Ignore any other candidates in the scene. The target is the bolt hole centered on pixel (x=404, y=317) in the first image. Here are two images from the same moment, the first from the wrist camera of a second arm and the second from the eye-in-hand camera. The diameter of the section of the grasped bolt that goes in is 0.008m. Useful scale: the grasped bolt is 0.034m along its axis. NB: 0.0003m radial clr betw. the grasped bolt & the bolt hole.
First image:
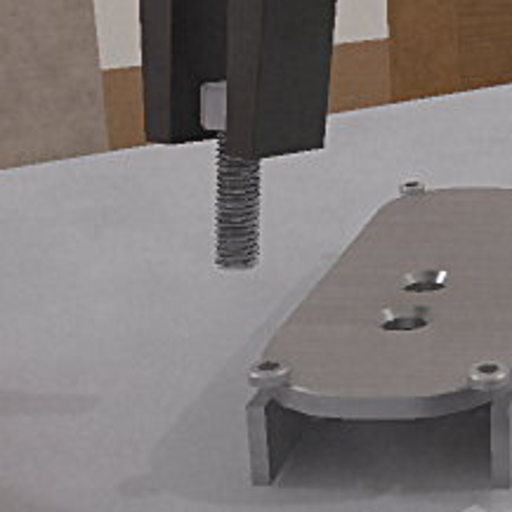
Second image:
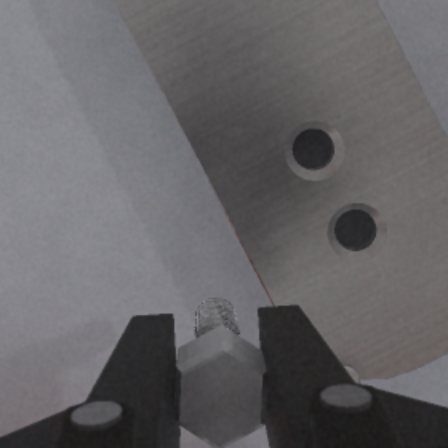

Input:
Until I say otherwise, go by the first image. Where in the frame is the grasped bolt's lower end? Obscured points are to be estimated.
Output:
(236, 264)

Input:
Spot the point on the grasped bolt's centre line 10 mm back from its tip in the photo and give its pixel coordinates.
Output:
(237, 212)

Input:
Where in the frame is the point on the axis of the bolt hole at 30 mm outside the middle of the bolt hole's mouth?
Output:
(397, 162)

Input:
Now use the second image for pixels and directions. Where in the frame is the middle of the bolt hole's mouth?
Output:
(357, 232)

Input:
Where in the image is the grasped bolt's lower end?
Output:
(215, 317)

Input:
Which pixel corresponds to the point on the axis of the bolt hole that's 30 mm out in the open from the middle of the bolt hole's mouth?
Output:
(400, 289)

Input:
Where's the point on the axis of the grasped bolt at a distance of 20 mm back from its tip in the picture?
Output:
(218, 358)

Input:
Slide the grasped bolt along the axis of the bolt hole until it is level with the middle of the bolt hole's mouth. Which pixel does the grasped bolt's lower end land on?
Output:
(216, 297)

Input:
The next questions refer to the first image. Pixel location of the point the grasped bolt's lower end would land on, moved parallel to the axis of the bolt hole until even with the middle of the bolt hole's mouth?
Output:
(240, 312)

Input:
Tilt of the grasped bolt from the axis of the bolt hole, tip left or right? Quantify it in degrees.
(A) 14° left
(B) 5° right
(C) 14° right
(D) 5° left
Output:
D

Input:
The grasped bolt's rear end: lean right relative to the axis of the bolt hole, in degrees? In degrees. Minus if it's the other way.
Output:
5

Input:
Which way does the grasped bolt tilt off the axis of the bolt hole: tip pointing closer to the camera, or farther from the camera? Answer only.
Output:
closer

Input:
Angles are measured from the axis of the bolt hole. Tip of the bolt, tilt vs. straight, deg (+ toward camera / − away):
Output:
3°

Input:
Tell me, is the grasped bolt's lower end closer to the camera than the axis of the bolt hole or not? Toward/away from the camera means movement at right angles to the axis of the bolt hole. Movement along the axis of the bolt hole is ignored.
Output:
no

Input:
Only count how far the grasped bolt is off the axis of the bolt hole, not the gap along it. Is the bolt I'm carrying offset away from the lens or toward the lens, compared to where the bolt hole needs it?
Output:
It's offset away from the lens.
